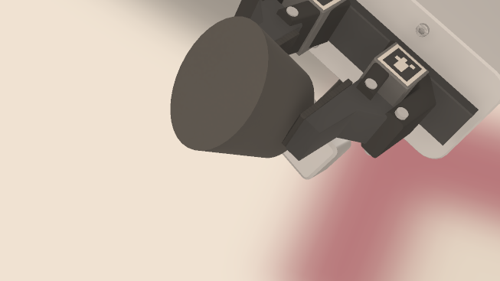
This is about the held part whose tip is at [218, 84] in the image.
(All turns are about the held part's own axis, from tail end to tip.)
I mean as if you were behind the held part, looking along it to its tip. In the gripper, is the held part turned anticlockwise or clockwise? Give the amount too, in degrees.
17 deg clockwise
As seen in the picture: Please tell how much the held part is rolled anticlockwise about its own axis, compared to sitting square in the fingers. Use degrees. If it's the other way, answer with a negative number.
17
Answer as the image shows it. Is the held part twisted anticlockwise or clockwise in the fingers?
Anticlockwise
